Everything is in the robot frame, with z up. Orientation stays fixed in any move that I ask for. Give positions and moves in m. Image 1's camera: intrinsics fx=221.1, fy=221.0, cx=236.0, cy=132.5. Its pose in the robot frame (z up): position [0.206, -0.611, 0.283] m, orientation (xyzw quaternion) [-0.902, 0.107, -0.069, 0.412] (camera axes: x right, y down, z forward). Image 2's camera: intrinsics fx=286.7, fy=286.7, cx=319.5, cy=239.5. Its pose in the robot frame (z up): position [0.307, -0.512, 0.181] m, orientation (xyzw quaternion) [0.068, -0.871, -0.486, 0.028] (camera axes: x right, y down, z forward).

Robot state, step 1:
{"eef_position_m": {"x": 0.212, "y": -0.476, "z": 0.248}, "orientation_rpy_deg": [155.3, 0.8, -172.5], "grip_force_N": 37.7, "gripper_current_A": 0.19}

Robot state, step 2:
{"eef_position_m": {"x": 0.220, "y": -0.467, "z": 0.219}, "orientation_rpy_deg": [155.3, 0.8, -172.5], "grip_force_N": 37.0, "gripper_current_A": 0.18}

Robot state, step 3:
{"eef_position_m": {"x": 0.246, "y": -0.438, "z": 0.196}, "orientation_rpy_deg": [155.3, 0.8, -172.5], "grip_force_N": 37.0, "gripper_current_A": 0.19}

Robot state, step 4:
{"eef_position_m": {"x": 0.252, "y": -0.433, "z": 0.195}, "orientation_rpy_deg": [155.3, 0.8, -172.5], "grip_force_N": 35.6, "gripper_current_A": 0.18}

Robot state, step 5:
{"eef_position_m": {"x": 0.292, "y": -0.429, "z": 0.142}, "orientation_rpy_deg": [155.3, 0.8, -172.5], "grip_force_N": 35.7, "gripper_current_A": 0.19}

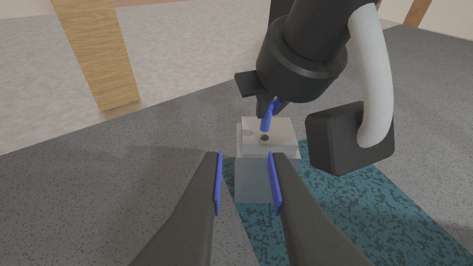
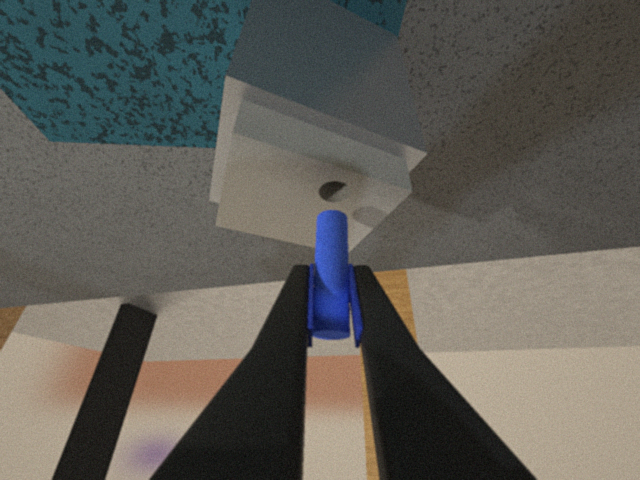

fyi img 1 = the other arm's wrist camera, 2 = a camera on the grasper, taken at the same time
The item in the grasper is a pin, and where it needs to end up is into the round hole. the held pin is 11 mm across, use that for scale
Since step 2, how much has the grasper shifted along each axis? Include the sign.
{"x": 0.072, "y": 0.038, "z": -0.077}

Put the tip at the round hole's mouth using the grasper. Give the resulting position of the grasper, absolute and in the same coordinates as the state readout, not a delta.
{"x": 0.292, "y": -0.432, "z": 0.132}
